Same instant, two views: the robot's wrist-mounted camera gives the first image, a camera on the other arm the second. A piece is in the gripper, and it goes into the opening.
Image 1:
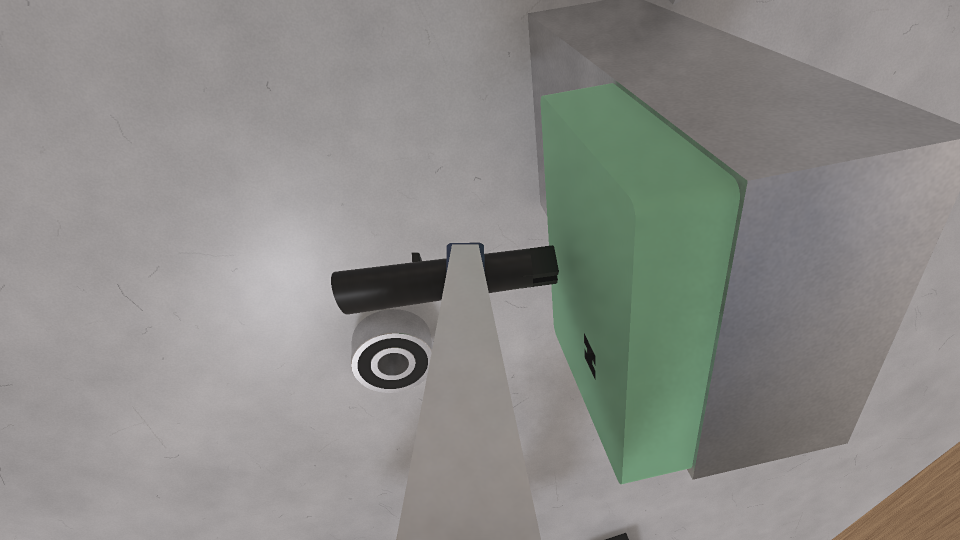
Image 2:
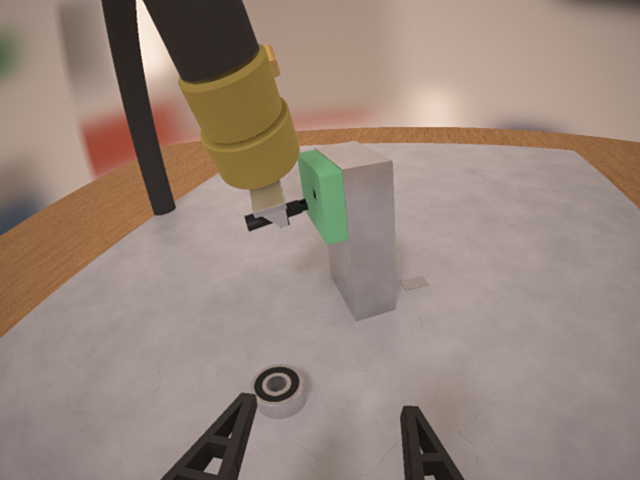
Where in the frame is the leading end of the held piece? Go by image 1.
(555, 264)
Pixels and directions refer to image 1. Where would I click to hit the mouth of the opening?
(589, 356)
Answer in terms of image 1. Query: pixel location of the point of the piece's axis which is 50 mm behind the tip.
(351, 292)
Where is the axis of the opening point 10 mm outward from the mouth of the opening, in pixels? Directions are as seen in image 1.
(549, 365)
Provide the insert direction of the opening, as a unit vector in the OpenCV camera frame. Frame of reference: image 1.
[0.98, -0.20, 0.07]
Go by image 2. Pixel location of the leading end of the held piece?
(306, 203)
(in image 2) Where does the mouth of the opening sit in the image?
(314, 194)
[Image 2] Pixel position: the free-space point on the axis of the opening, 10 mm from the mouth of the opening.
(302, 197)
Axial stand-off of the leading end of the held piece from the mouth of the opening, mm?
3.6 mm
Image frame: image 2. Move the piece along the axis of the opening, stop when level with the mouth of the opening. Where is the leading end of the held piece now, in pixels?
(311, 203)
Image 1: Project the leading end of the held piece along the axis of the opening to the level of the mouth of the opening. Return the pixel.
(570, 261)
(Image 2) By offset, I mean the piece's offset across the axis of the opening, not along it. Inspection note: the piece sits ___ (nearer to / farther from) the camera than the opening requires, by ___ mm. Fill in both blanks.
Farther from, 22.6 mm
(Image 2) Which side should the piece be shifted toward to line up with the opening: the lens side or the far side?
the lens side
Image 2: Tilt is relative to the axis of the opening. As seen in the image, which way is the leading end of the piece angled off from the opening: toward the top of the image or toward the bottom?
top
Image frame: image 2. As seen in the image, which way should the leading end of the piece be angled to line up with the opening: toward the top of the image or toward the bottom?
bottom
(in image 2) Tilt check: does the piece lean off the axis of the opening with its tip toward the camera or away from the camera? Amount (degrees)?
Toward, 2 degrees
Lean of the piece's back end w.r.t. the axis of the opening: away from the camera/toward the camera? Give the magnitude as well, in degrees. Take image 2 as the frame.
Away, 2 degrees
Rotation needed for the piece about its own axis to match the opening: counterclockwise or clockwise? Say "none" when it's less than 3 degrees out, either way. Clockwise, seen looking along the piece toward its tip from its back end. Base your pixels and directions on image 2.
Counterclockwise
